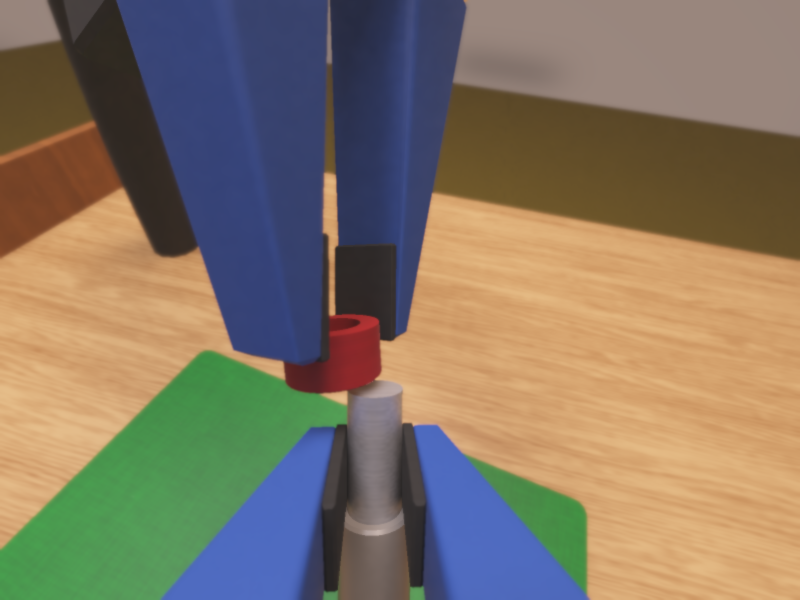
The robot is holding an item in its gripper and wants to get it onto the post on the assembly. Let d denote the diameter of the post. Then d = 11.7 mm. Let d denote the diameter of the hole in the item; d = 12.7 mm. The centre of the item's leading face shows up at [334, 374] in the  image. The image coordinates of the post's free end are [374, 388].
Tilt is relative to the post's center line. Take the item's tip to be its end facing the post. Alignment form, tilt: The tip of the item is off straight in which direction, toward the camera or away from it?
The tip is off straight by 4° away from the camera.

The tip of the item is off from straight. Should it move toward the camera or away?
toward

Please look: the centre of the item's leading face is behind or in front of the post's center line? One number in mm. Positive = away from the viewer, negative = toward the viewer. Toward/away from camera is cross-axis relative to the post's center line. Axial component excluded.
4

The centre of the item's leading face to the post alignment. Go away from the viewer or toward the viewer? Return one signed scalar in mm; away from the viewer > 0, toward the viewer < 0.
-4

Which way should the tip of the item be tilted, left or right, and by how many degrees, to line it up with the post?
Left, 4 degrees

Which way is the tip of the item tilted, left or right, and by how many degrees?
Right, 4 degrees
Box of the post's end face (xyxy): [346, 379, 402, 397]
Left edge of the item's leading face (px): [286, 378]
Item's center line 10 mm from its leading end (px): [330, 329]
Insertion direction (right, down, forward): [-0.01, 1.00, 0.07]
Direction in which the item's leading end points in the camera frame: [0.05, 0.99, 0.16]
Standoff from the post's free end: 2 mm
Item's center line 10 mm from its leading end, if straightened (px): [334, 328]
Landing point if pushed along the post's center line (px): [334, 384]
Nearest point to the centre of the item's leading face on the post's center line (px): [375, 378]
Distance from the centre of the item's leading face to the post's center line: 9 mm
